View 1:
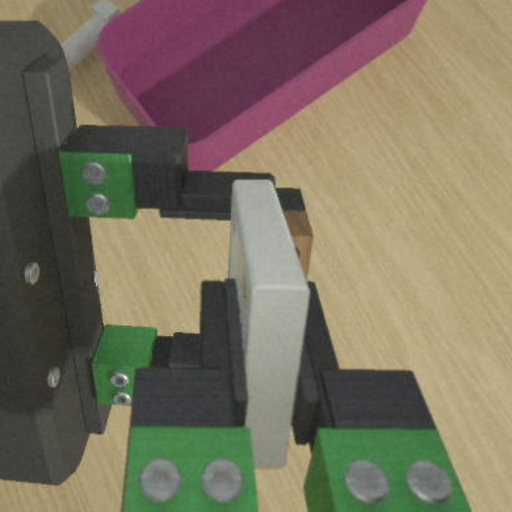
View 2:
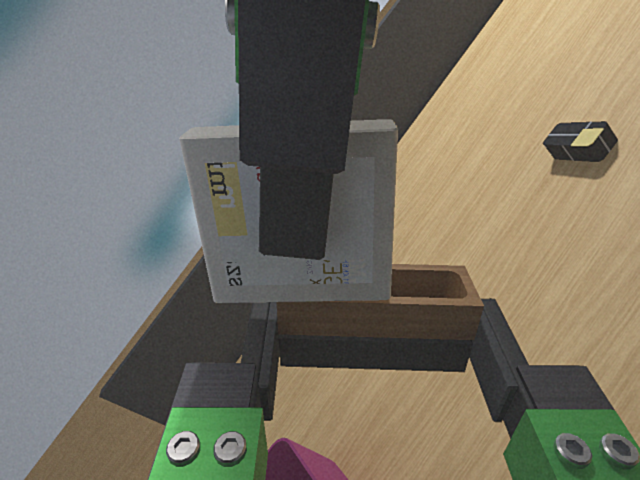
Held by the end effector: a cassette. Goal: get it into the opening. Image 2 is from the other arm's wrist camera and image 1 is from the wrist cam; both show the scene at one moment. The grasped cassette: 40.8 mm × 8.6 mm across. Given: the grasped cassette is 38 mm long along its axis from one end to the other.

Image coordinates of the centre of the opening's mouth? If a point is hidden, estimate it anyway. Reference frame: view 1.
[268, 316]
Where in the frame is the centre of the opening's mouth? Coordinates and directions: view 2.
[376, 281]
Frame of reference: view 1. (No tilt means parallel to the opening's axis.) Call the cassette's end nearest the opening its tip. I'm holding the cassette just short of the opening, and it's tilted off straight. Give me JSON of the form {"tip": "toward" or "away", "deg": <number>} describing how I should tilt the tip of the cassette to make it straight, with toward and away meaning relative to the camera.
{"tip": "toward", "deg": 3}
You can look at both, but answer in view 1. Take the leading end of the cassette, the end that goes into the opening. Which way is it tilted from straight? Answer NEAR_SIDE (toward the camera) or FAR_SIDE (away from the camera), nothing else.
FAR_SIDE
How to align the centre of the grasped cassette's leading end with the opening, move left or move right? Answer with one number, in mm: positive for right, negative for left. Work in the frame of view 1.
3.6
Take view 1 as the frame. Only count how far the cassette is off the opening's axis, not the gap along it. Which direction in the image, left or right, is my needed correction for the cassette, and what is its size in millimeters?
Right, 3.6 mm
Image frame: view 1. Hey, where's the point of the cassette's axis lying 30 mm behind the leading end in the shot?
[264, 352]
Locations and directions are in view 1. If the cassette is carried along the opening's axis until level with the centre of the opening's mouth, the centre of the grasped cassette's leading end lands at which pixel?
[246, 256]
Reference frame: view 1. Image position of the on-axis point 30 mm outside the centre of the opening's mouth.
[280, 420]
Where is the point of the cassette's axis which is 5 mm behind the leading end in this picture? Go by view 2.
[300, 273]
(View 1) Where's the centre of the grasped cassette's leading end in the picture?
[247, 259]
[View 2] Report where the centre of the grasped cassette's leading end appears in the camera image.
[302, 291]
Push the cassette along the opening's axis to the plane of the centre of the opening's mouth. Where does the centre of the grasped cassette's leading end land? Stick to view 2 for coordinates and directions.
[302, 296]
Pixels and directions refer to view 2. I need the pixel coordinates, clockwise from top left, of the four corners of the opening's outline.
[292, 266], [457, 270], [470, 298], [287, 293]
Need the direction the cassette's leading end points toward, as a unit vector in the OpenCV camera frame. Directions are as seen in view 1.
[0.01, -0.45, 0.89]
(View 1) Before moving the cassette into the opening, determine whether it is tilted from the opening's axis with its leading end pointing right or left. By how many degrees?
left, 3 deg
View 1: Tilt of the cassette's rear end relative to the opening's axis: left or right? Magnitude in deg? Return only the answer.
right, 3 deg
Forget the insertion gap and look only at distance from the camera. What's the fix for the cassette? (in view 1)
Move it away from the camera.
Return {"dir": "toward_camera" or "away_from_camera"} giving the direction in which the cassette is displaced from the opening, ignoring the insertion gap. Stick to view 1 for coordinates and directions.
{"dir": "toward_camera"}
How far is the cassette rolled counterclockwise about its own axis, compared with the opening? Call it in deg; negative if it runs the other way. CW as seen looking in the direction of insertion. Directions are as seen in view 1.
0
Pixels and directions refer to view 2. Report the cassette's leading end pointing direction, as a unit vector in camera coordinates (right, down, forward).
[0.05, 0.88, 0.48]
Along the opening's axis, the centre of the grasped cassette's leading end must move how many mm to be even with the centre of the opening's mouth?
1.5 mm
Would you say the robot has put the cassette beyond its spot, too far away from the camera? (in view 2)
No
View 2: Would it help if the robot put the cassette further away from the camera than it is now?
Yes
